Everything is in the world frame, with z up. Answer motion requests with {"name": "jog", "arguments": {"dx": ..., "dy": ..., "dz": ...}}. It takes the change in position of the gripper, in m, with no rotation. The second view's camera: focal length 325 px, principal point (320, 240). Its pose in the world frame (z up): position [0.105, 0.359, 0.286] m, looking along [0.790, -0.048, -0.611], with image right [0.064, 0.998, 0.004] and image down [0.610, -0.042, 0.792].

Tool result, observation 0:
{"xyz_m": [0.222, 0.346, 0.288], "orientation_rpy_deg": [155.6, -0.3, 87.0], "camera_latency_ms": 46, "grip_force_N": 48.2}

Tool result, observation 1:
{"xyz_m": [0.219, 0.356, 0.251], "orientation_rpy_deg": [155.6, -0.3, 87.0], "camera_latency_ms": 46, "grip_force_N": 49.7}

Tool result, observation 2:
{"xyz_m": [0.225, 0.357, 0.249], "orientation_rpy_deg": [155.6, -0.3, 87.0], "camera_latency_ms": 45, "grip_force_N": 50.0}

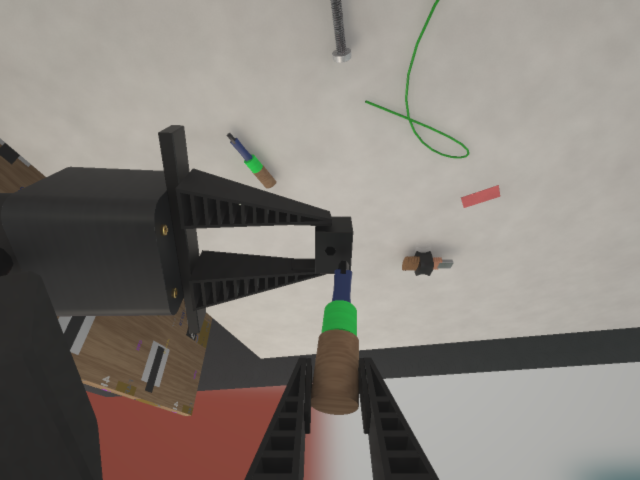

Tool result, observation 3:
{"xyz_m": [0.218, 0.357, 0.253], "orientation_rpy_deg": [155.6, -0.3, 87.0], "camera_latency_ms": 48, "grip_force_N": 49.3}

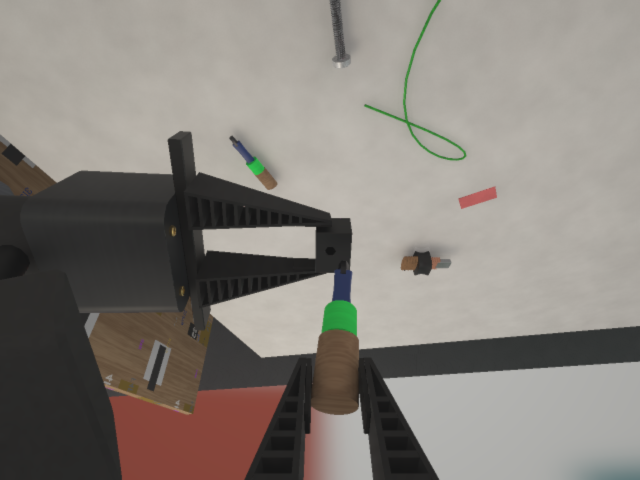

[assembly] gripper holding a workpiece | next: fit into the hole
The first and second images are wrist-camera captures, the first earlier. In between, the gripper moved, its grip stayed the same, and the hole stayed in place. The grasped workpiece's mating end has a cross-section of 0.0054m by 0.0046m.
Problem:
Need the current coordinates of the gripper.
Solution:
[0.218, 0.357, 0.253]
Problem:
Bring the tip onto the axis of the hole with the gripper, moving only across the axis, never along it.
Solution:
{"name": "jog", "arguments": {"dx": -0.001, "dy": -0.007, "dz": 0.000}}
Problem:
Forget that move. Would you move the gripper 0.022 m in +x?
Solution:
{"name": "jog", "arguments": {"dx": 0.022, "dy": 0.000, "dz": 0.000}}
